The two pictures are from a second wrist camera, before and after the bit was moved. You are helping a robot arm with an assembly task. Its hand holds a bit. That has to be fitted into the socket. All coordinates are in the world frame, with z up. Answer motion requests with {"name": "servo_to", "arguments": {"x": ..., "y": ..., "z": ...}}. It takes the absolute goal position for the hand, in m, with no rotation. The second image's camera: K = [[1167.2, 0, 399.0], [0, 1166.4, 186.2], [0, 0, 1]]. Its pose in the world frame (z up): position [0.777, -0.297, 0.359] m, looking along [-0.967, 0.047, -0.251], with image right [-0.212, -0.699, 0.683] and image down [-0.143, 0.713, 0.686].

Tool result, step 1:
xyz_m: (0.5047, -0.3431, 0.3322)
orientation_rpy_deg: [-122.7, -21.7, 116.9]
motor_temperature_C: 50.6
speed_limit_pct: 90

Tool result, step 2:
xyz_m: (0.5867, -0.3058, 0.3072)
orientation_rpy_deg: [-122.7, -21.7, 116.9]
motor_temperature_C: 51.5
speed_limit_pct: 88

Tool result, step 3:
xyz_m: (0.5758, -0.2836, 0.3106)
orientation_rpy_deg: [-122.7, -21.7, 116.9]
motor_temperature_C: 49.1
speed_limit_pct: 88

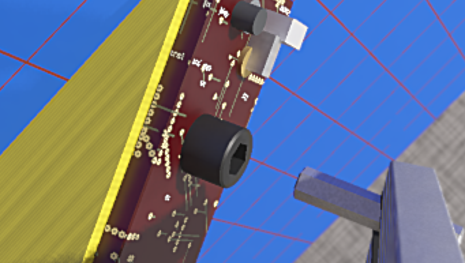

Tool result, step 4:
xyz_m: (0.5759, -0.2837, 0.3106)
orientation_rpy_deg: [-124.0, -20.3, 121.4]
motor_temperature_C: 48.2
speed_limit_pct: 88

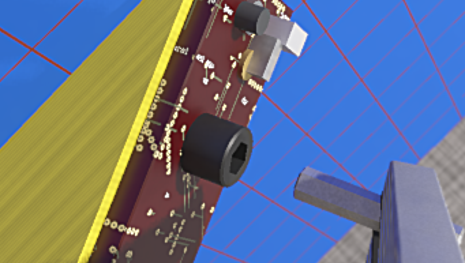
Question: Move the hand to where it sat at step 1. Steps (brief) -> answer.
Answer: Now at (0.5759, -0.2837, 0.3106)
Move by (-0.0712, -0.0594, 0.0216)
x: 0.5759 - 0.0712 = 0.5047
y: -0.2837 - 0.0594 = -0.3431
z: 0.3106 + 0.0216 = 0.3322
Final answer: {"name": "servo_to", "arguments": {"x": 0.5047, "y": -0.3431, "z": 0.3322}}

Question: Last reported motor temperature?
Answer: 48.2 C
